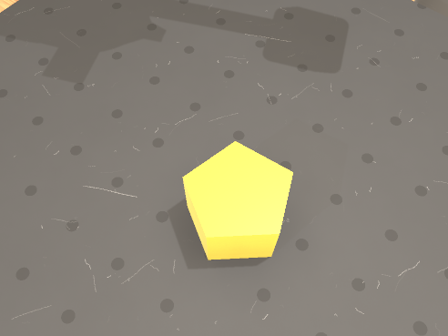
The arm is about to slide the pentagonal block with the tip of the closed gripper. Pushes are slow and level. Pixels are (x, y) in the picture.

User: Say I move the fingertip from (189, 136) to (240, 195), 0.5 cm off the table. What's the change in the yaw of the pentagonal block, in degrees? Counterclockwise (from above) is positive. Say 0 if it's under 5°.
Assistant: -12
